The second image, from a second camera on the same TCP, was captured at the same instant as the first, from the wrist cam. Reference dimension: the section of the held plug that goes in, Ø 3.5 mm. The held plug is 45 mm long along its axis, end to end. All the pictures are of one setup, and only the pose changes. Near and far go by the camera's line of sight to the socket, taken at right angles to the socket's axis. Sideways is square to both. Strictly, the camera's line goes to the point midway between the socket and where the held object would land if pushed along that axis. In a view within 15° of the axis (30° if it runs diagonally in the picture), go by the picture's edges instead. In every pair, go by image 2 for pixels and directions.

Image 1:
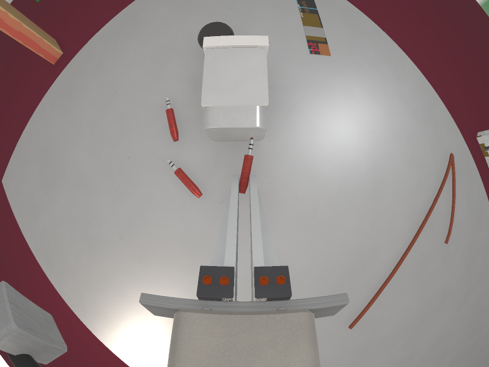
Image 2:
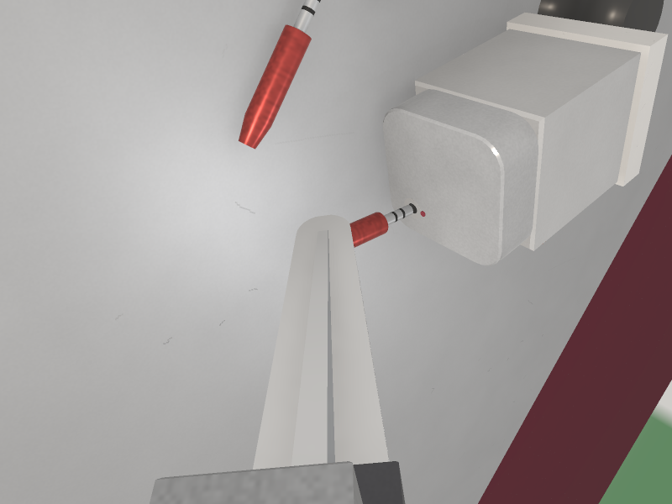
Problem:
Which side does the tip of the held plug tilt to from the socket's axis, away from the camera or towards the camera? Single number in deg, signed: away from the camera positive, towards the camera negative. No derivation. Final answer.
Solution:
8
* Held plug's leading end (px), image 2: (410,209)
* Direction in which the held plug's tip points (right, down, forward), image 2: [0.77, -0.35, 0.53]
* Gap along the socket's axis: 0 mm

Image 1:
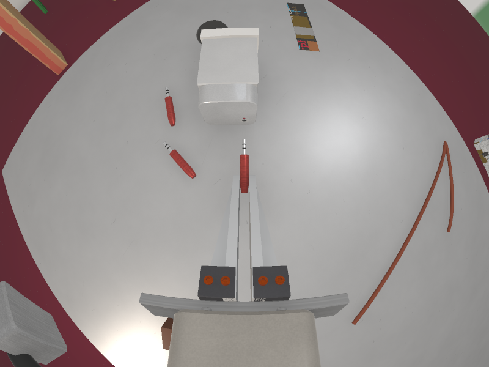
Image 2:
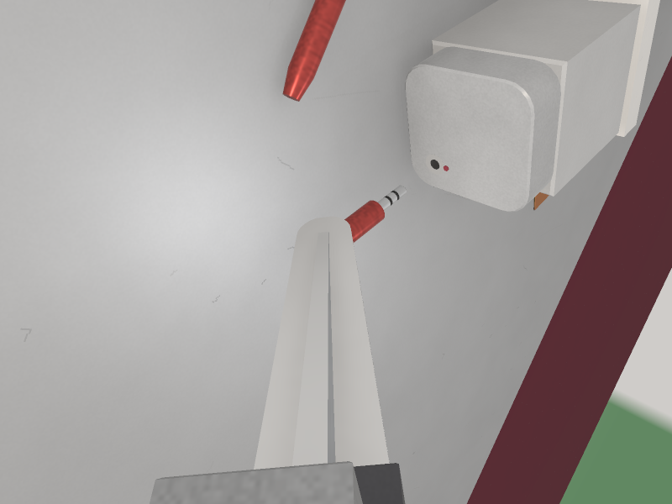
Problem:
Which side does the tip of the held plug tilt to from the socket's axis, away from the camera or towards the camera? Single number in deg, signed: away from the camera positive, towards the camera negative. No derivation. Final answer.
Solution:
0
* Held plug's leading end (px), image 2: (403,189)
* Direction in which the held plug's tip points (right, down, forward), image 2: [0.69, -0.54, 0.48]
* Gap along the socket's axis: 18 mm

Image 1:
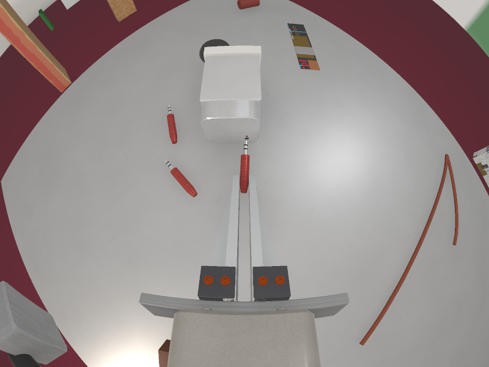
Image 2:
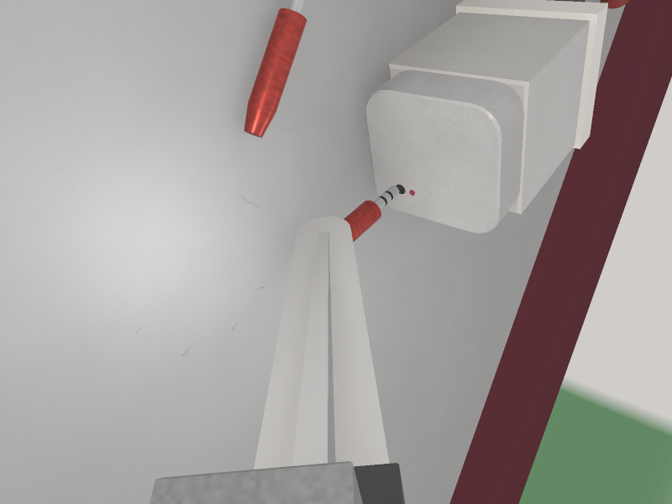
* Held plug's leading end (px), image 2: (395,189)
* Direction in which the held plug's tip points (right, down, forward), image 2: [0.62, -0.54, 0.57]
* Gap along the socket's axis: 2 mm

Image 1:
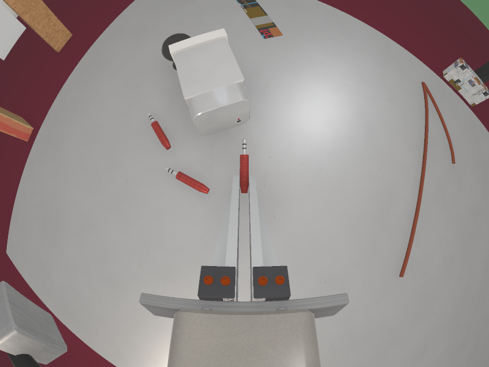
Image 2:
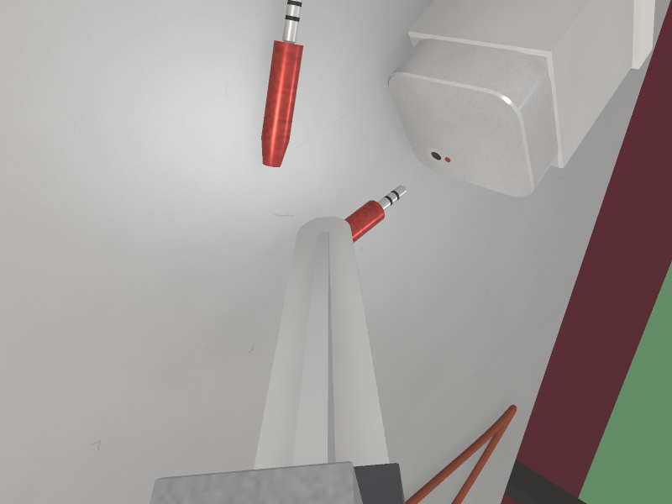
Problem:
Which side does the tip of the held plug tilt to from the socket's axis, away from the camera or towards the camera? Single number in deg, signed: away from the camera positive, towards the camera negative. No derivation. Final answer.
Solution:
15
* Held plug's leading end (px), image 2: (403,189)
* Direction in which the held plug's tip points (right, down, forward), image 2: [0.69, -0.54, 0.48]
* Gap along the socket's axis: 17 mm

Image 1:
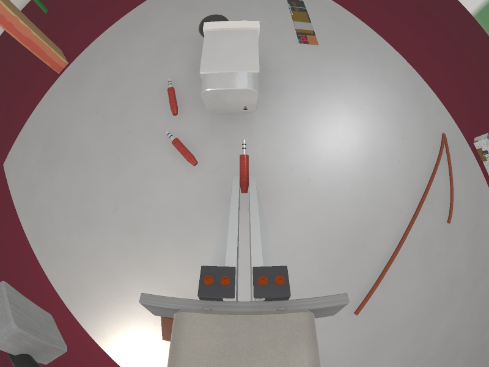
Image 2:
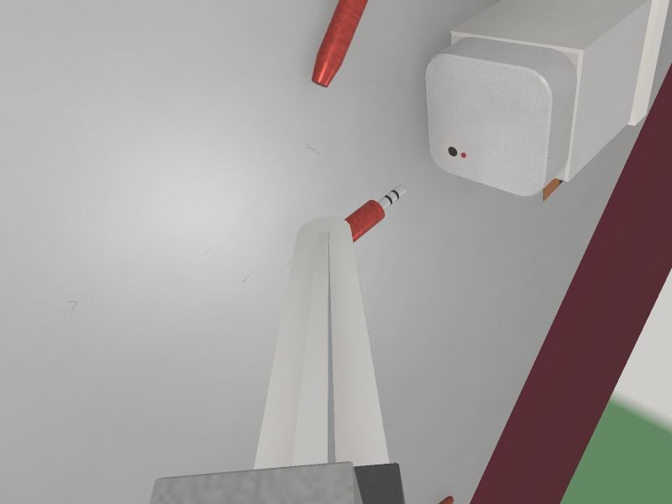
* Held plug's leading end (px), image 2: (402,188)
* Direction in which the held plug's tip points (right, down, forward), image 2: [0.69, -0.55, 0.48]
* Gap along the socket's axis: 29 mm

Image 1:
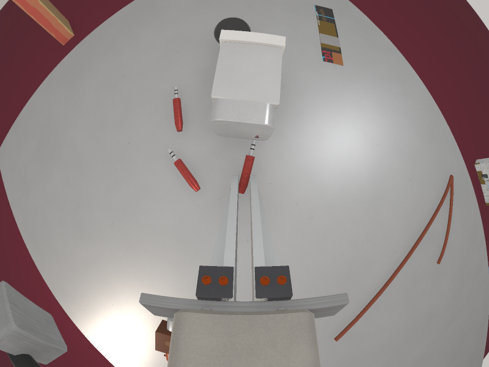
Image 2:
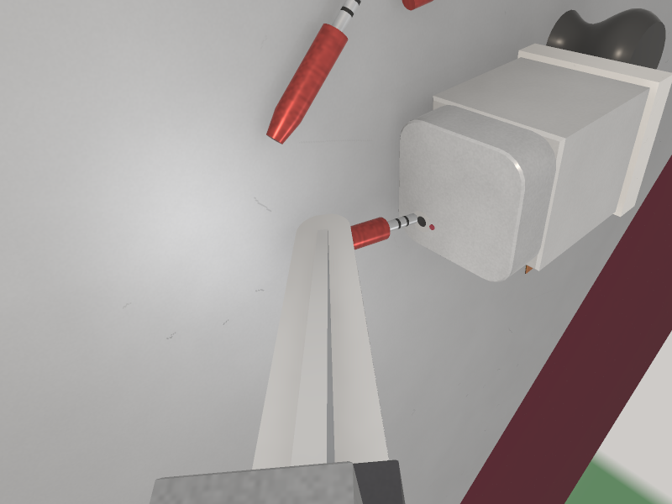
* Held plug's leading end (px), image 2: (415,218)
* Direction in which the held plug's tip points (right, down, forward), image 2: [0.82, -0.27, 0.51]
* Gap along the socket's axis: 2 mm
